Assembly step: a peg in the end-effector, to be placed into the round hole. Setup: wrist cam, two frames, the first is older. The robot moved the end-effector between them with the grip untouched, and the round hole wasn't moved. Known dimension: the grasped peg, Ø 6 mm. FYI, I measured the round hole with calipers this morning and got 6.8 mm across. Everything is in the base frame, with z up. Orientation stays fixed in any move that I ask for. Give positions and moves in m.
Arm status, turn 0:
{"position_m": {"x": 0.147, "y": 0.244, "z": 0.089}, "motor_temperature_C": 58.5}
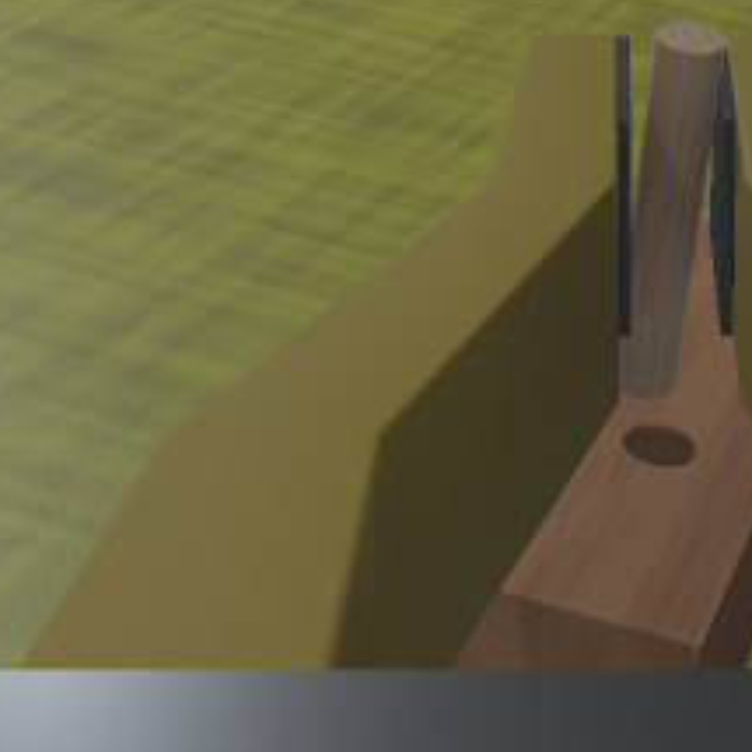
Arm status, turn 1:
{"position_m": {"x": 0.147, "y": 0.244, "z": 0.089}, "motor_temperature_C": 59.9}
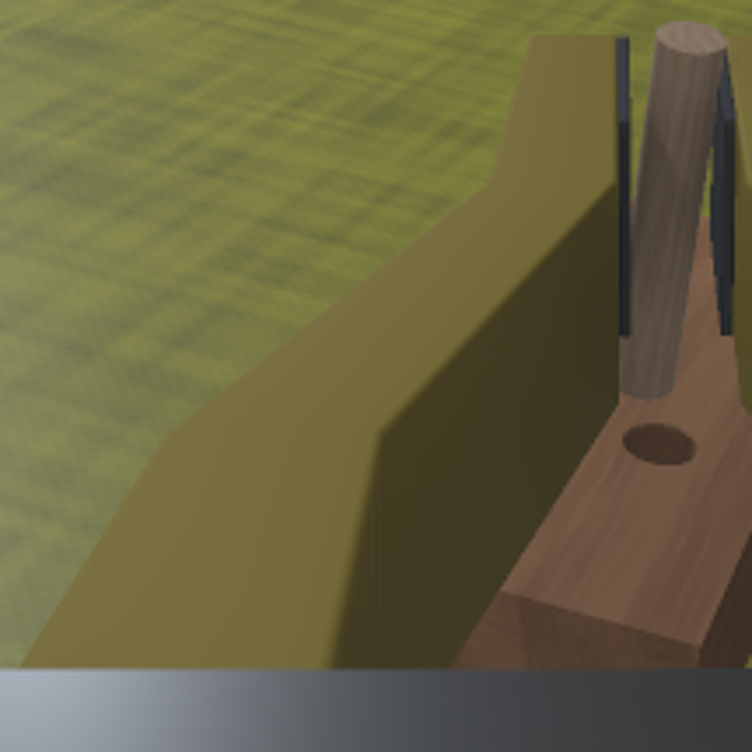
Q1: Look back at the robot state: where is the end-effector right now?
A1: {"x": 0.147, "y": 0.244, "z": 0.089}
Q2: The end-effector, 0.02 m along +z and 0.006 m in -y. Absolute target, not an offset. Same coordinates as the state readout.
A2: {"x": 0.147, "y": 0.238, "z": 0.109}
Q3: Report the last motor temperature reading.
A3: 59.9 C
